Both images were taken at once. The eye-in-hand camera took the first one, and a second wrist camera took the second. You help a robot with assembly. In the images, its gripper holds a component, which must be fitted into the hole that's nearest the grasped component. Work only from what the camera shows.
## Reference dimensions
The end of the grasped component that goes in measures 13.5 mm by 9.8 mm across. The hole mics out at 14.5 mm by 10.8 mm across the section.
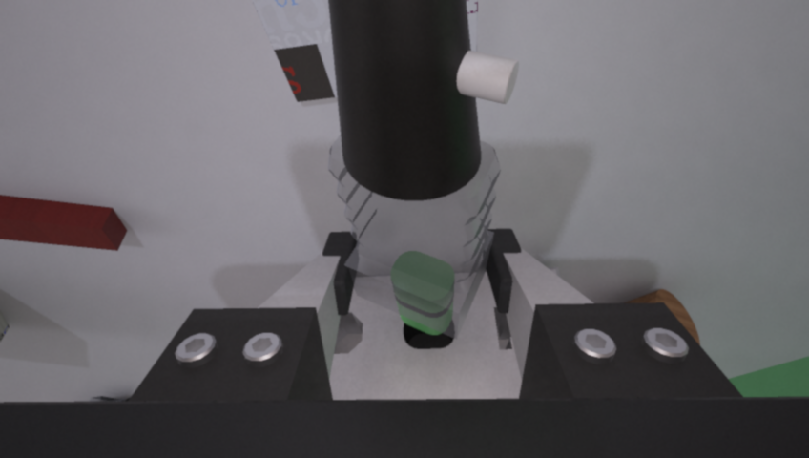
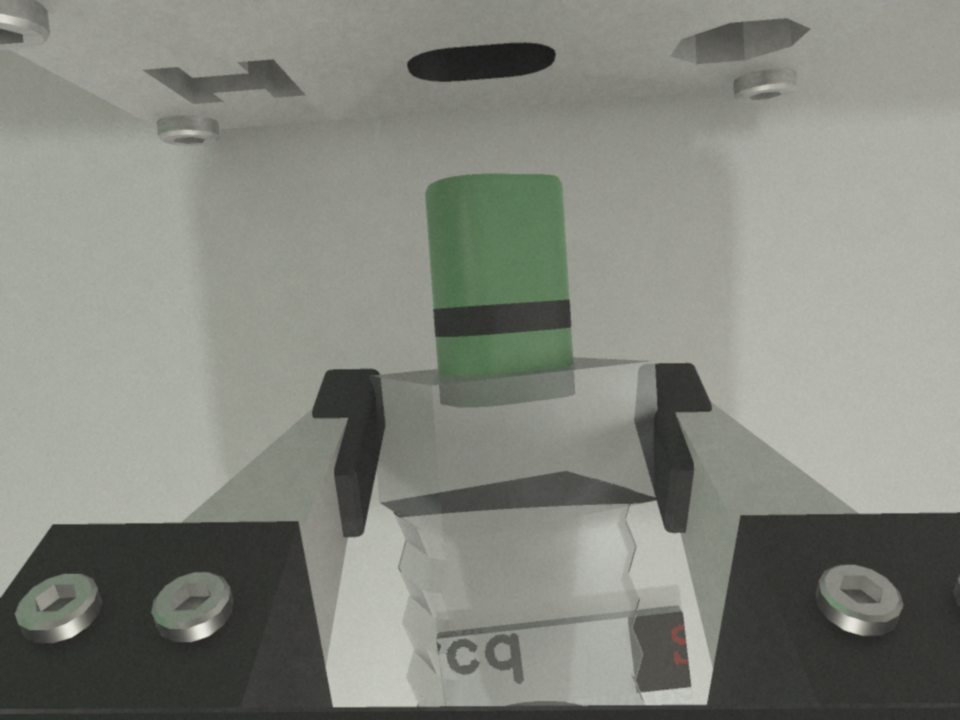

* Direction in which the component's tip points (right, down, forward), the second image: [-0.07, -1.00, -0.07]
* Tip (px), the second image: (493, 182)
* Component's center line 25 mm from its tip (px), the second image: (510, 430)
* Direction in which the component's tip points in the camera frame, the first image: [0.08, 0.56, 0.82]
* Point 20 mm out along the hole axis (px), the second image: (495, 267)
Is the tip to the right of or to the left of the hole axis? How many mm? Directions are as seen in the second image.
0 mm
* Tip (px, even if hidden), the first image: (425, 313)
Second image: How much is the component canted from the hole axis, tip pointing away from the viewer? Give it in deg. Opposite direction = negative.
0.0
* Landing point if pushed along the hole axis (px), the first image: (427, 328)
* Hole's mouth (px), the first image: (428, 329)
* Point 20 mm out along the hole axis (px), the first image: (426, 301)
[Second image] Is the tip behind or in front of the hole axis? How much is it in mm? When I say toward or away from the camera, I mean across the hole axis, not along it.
0 mm
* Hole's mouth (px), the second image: (481, 63)
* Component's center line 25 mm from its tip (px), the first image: (421, 267)
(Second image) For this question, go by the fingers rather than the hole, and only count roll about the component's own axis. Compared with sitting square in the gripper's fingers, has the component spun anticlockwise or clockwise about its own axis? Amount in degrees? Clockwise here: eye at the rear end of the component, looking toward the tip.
26.3° clockwise
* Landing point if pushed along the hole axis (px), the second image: (485, 64)
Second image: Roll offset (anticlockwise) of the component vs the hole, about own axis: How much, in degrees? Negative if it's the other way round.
-26.4
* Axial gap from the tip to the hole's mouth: 12 mm
